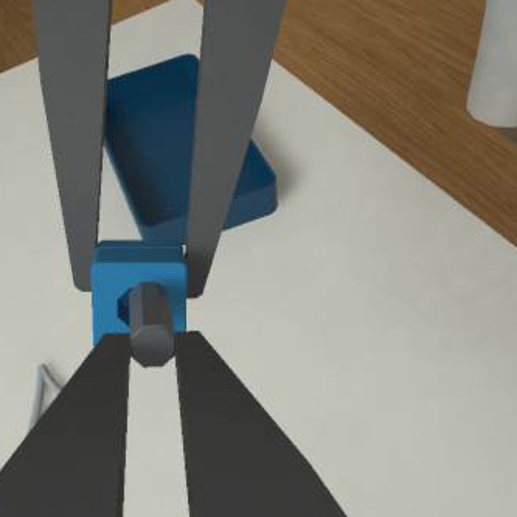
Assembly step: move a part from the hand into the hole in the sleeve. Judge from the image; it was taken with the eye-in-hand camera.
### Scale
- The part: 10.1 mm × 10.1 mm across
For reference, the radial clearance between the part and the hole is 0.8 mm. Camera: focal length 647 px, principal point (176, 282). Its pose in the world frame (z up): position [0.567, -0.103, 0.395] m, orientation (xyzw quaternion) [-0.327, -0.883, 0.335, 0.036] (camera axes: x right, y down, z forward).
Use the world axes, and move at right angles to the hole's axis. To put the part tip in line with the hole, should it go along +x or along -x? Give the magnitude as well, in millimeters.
+x, 3.6 mm

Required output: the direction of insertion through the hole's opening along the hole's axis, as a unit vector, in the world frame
[-0.41, -0.75, -0.52]

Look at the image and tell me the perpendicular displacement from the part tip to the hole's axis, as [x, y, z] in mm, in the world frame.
[3.6, -0.2, -2.6]

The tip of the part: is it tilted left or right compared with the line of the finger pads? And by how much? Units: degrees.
left, 1.4 degrees

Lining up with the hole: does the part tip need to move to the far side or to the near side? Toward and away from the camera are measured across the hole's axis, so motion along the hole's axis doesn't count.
far side

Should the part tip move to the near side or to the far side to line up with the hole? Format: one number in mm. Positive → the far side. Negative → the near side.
+3.7

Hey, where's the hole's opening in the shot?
(139, 308)

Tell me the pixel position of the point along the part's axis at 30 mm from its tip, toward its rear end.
(152, 347)

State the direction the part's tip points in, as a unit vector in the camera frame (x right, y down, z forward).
[-0.07, -0.32, 0.94]

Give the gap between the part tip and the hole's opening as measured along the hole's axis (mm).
3.1 mm

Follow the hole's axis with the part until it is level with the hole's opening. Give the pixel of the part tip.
(148, 295)
